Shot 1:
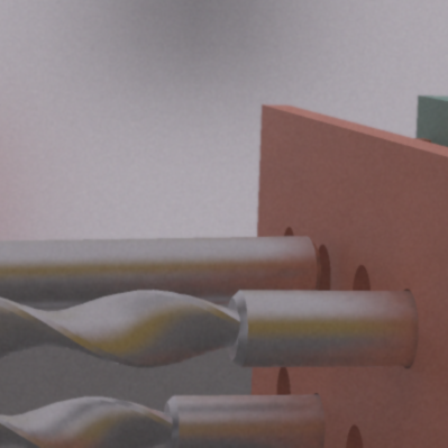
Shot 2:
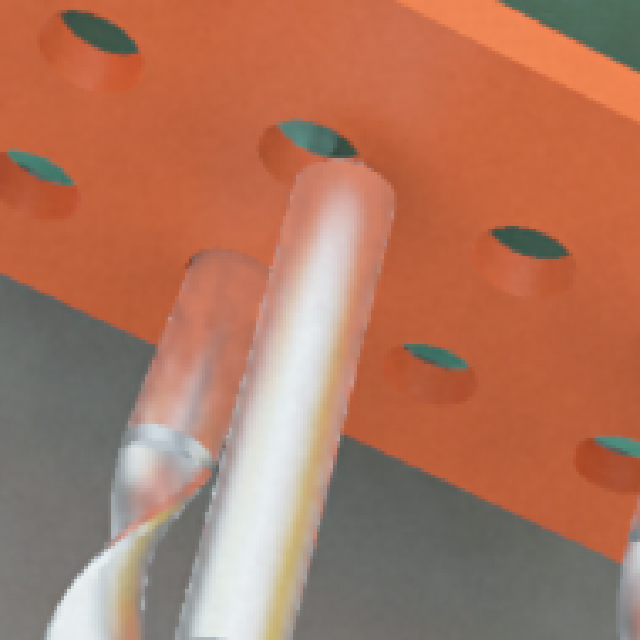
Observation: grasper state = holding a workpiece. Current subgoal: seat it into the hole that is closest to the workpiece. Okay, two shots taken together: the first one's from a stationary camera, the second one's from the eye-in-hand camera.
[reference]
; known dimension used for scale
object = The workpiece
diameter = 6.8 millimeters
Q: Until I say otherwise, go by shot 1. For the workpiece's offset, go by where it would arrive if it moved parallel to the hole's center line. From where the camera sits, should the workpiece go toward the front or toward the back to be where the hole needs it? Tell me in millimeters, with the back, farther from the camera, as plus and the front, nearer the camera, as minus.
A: +2.8 mm
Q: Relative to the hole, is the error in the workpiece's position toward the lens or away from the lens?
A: Toward the lens
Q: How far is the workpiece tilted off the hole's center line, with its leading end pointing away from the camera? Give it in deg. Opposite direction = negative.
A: 5
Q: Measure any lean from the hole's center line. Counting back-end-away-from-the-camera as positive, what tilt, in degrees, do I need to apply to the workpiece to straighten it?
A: 5 degrees
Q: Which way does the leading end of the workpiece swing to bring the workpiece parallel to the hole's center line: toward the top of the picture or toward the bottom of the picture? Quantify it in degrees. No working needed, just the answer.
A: 1 degree down
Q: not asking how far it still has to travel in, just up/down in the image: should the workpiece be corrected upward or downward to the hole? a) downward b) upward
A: a
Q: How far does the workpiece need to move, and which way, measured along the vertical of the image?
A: 1.0 mm toward the bottom
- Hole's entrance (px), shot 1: (322, 278)
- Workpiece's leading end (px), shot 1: (312, 268)
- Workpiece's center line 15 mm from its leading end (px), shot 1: (172, 271)
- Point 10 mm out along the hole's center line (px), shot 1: (229, 278)
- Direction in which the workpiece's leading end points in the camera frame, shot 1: [0.95, -0.01, 0.32]
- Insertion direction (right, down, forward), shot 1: [0.97, 0.02, 0.23]
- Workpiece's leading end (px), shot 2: (347, 186)
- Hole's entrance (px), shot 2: (310, 159)
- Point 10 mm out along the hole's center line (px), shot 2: (266, 278)
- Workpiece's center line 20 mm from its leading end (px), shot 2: (281, 446)
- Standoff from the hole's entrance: 1.8 mm
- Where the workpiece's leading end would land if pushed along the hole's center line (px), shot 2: (354, 165)
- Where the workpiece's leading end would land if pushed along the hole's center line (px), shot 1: (329, 268)
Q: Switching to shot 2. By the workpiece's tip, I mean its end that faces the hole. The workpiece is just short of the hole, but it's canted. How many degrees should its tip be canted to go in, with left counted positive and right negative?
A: -5°
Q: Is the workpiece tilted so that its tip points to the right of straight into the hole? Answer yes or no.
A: no
